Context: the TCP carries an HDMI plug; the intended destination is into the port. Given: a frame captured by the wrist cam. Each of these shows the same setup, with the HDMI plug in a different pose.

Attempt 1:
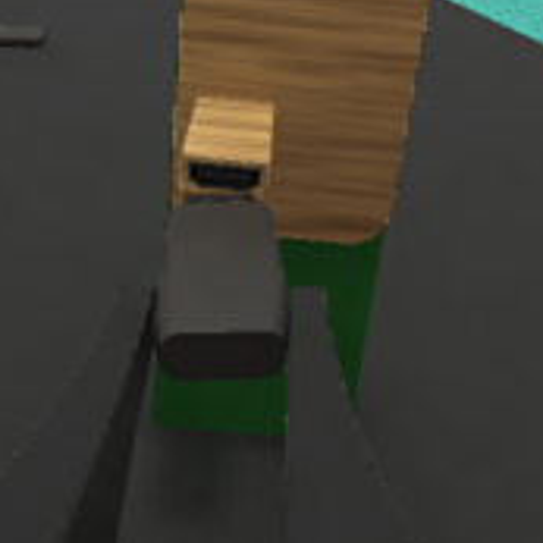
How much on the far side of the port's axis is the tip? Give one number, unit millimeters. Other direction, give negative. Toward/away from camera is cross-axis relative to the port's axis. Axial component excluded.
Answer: -0.1

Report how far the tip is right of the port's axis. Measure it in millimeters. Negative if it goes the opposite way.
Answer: 0.0

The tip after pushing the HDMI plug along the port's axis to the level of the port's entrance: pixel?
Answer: (224, 176)

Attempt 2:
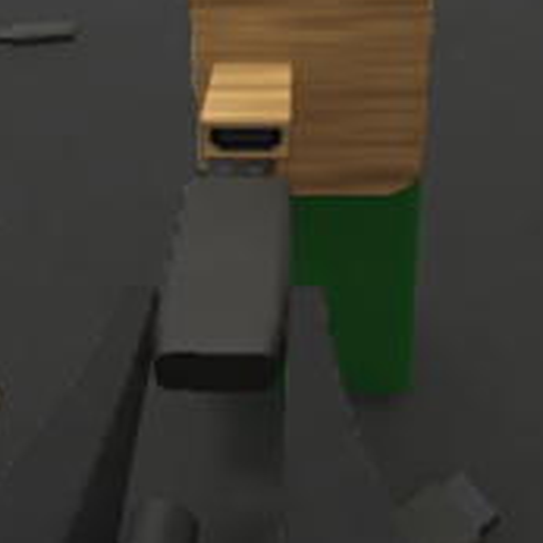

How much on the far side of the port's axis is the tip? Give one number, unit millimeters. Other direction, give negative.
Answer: 0.0

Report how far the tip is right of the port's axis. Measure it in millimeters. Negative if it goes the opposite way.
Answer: 0.0

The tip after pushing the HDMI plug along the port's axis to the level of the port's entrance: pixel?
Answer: (245, 139)
